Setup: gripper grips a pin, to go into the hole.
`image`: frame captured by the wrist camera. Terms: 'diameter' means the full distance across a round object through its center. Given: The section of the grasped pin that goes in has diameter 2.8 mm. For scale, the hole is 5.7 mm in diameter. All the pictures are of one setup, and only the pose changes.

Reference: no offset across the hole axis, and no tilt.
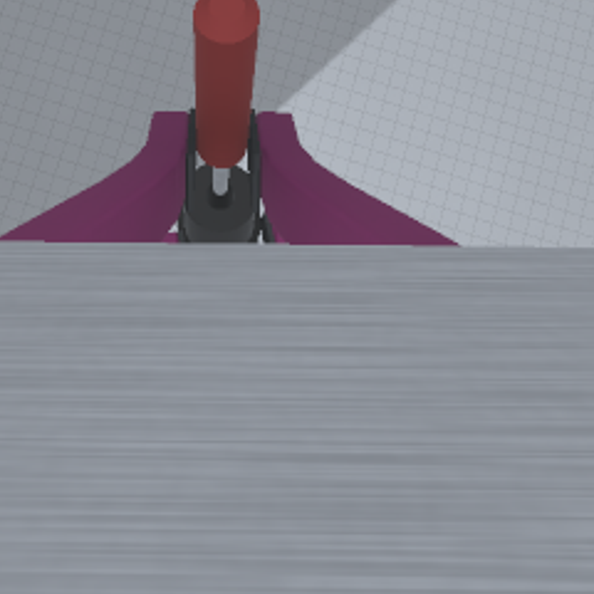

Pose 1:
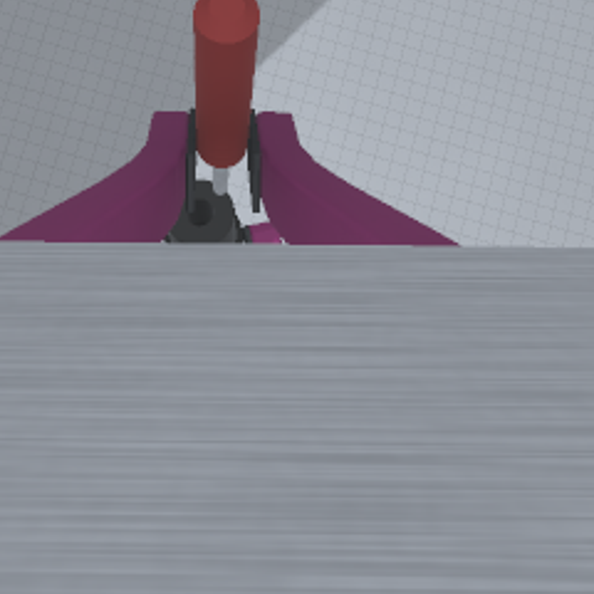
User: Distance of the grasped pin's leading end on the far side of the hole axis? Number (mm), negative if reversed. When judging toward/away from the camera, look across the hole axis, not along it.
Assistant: -0.6

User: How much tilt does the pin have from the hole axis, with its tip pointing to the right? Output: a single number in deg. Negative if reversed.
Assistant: -2

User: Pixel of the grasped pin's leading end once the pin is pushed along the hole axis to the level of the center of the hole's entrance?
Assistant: [221, 212]

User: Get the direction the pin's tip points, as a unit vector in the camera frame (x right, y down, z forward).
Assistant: [0.00, 0.43, 0.90]
